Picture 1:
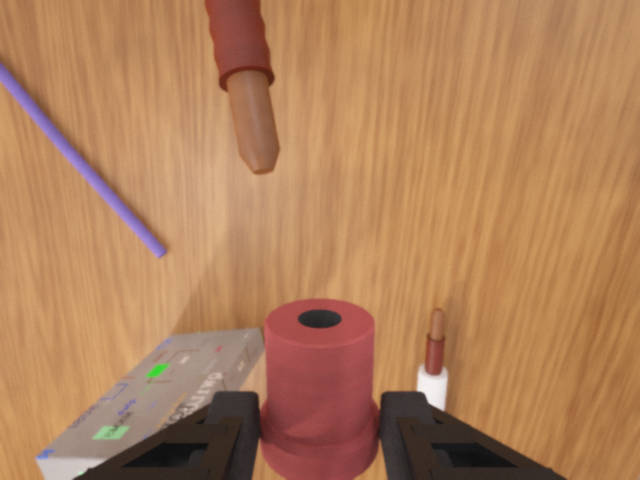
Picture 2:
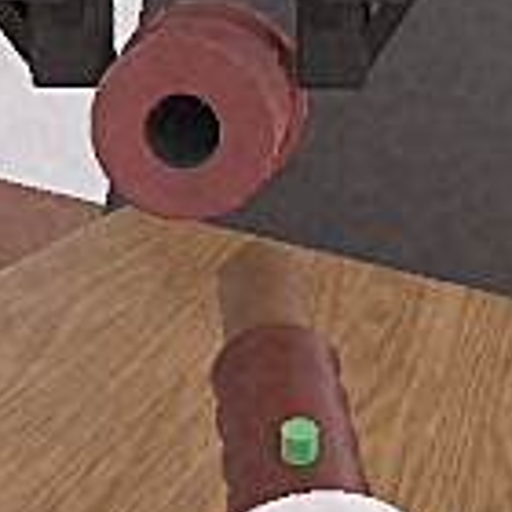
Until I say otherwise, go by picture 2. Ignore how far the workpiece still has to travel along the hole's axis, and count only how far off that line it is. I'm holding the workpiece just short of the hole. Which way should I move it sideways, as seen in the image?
Left.

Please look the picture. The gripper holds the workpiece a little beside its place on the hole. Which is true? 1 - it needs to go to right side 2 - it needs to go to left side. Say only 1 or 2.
2

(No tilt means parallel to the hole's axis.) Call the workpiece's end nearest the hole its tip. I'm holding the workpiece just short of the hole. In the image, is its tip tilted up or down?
Up

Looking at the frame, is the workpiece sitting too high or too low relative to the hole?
Too low

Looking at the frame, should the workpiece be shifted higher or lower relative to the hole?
Higher

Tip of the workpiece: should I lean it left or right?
Right.
